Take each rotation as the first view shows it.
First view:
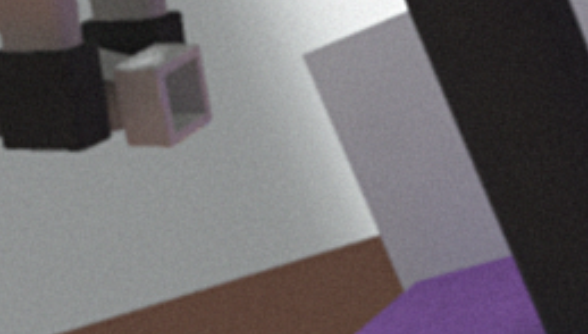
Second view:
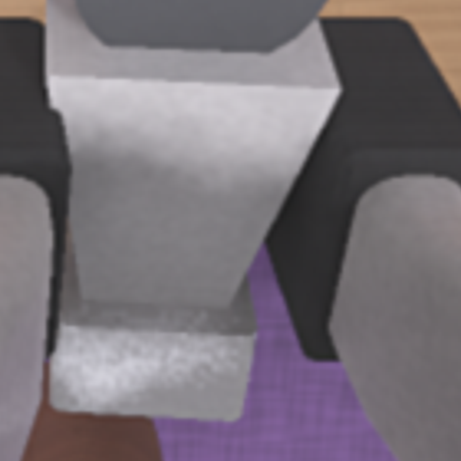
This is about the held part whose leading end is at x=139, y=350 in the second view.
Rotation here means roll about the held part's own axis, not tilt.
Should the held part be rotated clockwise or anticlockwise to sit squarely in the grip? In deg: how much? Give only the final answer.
Clockwise, 5°
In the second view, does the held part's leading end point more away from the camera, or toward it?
Away
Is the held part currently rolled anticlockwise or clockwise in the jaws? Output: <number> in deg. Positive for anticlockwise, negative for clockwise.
+5
